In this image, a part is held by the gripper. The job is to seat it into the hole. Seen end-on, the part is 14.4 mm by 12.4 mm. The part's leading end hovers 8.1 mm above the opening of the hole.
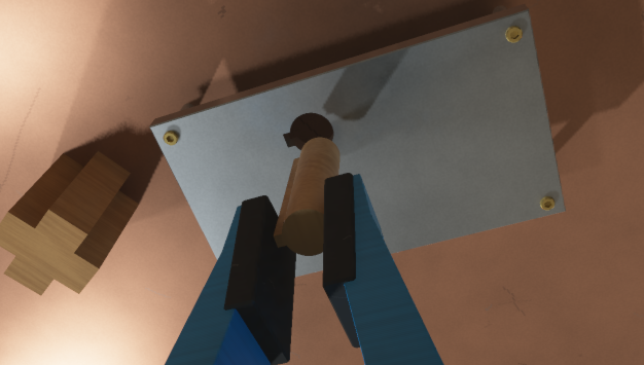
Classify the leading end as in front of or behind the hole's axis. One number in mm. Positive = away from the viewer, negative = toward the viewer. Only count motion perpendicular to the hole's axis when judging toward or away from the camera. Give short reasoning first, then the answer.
Leading end at (320, 156), hole at (311, 133)
Gap along the axis ≈ 8.1 mm
Pushed straight in, it lands at (322, 145)
Its miss has a component of 10.0 px away from the viewer
Scale that way ≈ 2.84 px/mm
Offset = 10.0 / 2.84 = 3.5 mm
Final answer: 3.5

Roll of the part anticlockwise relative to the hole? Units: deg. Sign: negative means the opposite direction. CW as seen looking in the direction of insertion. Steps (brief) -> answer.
Across its leading end, its midline runs from (298, 162) to (342, 149)
Matched to the hole, that would run from (298, 162) to (342, 149)
So it's rolled about 0°
Final answer: 0

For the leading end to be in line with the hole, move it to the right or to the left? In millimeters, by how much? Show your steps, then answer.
Leading end at (320, 156), hole at (311, 133)
Gap along the axis ≈ 8.1 mm
Pushed straight in, it lands at (322, 145)
Its miss has a component of 12.3 px to the right
Scale that way ≈ 3.11 px/mm
Offset = 12.3 / 3.11 = 4.0 mm
Final answer: 4.0 mm left

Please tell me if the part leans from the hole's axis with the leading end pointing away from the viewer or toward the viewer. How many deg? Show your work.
Leading end at (320, 156)
50 mm back along its center line: (309, 224)
If it were straight, that would be at (306, 243)
The difference has a component of 19.2 px toward the viewer
At about 3.42 px/mm, that's 19.2 / 3.42 = 5.6 mm
Its rear end leans asin(5.6 / 50) = 6° that way, so its leading end points away from the viewer
Final answer: 6 degrees away

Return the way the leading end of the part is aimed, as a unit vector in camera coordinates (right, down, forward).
[0.04, -0.41, 0.91]

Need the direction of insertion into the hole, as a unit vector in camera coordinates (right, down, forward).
[0.05, -0.51, 0.86]

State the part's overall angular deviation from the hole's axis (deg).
6
